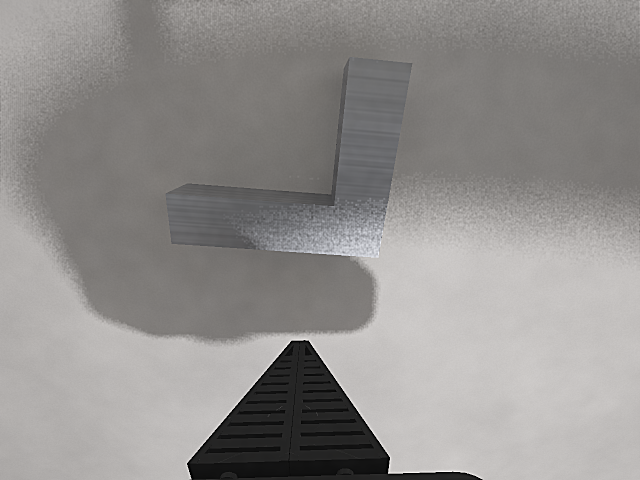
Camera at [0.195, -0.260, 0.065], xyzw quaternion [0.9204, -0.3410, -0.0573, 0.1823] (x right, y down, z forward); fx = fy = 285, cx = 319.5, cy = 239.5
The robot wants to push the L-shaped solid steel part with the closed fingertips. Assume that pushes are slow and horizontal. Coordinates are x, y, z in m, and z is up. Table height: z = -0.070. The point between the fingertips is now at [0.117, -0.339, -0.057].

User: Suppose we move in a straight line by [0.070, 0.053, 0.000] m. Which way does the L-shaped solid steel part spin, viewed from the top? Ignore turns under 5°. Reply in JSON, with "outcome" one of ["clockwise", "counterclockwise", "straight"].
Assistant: {"outcome": "counterclockwise"}

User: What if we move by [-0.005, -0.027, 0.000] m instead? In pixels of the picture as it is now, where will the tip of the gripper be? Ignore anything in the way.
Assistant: [324, 377]
